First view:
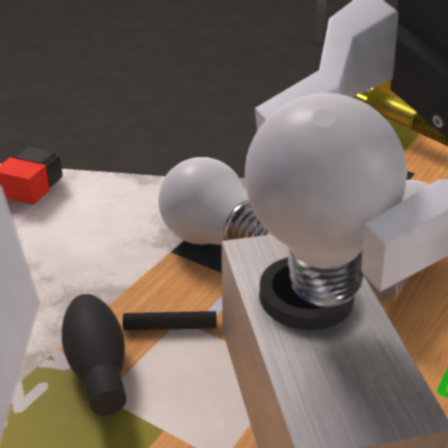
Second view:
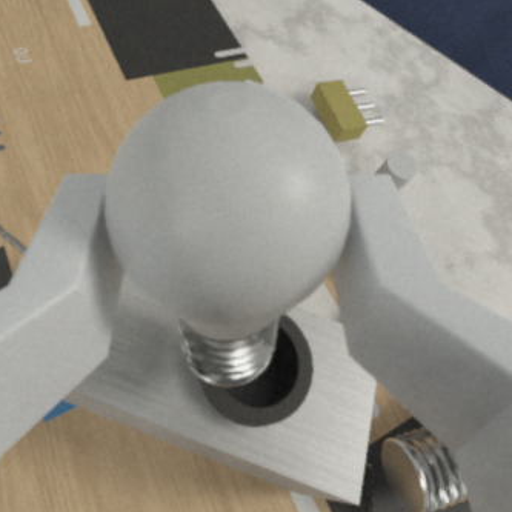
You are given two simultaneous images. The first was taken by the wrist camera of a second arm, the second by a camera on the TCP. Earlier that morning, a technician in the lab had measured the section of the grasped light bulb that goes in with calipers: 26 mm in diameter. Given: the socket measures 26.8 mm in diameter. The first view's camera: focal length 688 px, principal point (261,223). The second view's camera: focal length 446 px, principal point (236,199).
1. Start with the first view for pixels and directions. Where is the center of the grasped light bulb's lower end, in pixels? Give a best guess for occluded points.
(326,276)
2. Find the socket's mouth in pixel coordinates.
(307,285)
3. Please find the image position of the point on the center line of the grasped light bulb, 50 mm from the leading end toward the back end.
(325,185)
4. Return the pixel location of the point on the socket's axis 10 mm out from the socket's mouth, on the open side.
(309,264)
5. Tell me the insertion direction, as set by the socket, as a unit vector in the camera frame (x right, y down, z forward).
[-0.03, 0.81, 0.58]
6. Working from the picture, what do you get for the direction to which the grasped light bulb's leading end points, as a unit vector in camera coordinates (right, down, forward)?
[0.09, 0.59, 0.80]
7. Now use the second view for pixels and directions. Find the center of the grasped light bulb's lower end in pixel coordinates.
(228,343)
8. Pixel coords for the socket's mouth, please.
(258,360)
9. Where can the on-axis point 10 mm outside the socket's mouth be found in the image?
(266,354)
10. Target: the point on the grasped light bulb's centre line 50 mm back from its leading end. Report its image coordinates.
(228,221)
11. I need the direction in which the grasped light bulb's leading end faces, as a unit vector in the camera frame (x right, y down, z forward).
[-0.01, 0.72, 0.70]
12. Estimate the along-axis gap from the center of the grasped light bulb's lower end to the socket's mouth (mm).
13.6 mm
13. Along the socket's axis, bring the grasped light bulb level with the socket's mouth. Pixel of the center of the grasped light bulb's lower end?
(219,353)
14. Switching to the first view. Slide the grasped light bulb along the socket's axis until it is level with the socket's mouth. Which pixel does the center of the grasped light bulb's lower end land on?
(323,305)
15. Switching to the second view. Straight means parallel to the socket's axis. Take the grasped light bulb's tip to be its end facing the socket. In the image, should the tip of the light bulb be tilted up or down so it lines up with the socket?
up
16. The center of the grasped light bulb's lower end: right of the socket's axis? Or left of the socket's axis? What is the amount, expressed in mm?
left, 12.2 mm
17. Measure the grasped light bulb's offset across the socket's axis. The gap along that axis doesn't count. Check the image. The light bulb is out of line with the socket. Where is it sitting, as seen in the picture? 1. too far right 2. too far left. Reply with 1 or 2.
2
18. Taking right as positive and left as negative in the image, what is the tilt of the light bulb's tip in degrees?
11°
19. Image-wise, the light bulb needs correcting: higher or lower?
Lower
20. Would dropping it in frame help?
Yes
